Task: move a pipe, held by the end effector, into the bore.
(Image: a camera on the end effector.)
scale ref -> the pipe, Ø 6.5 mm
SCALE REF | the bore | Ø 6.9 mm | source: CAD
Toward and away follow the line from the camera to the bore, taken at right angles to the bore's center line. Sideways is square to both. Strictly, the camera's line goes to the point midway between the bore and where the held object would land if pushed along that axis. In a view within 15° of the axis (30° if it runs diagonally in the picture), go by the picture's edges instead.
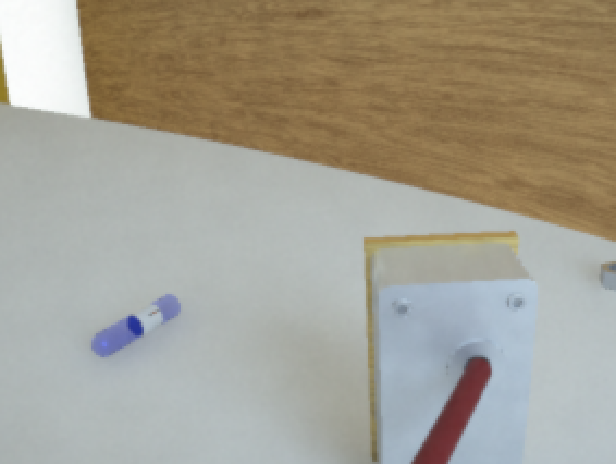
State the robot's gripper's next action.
Swing the pipe's rear end 22 deg right and 12 deg farther from the camera, pivoting on its tip. Move the pipe 0.6 mm farther from the camera. Then slide it straight in.

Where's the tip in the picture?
(479, 370)

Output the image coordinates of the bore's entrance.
(477, 367)

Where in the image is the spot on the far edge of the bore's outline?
(481, 378)

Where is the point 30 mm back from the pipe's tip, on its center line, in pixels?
(446, 432)

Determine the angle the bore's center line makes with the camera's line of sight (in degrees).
32 deg

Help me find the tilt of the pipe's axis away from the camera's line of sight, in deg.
29 deg

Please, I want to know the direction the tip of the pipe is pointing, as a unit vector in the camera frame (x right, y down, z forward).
[0.40, -0.40, 0.82]

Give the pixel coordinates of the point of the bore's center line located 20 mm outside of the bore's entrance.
(494, 411)

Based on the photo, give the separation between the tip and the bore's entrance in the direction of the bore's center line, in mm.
2.4 mm

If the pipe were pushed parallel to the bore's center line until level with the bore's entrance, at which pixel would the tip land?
(477, 365)

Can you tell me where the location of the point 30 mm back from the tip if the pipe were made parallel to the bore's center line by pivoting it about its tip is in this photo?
(506, 441)
